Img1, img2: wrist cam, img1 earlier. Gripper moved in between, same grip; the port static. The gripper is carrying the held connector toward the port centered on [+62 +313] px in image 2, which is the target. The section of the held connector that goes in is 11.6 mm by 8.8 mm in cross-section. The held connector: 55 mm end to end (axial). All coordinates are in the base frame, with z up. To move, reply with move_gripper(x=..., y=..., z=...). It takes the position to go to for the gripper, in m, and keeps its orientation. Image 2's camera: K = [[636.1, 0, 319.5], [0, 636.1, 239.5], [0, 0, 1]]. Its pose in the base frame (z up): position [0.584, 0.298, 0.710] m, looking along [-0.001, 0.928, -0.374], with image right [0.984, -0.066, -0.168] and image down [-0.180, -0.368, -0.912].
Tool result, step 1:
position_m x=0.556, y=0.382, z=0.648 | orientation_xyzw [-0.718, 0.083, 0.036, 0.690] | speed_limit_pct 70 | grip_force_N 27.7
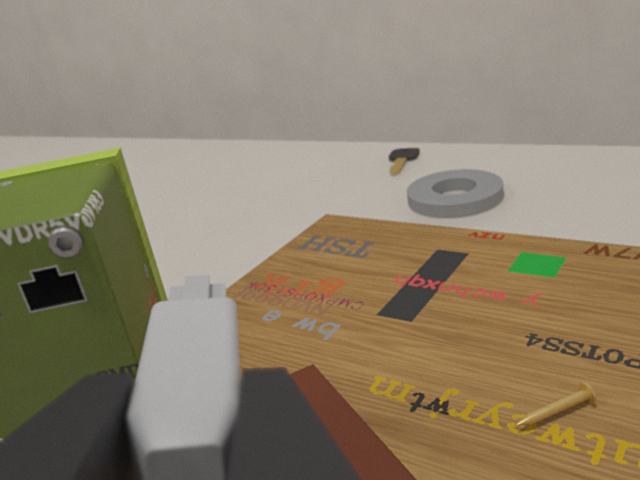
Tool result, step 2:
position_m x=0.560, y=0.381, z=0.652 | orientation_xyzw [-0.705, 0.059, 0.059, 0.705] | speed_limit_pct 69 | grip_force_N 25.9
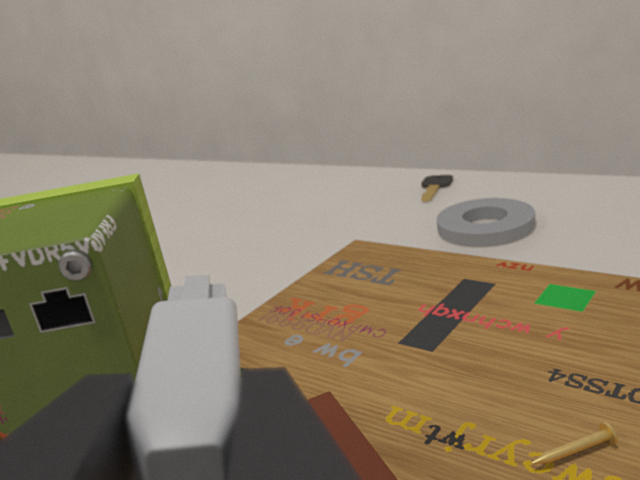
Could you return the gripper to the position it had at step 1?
move_gripper(x=0.556, y=0.382, z=0.648)

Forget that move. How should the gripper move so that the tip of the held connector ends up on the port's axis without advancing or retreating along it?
move_gripper(x=0.528, y=0.381, z=0.652)

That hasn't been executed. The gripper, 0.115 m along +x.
move_gripper(x=0.675, y=0.381, z=0.652)
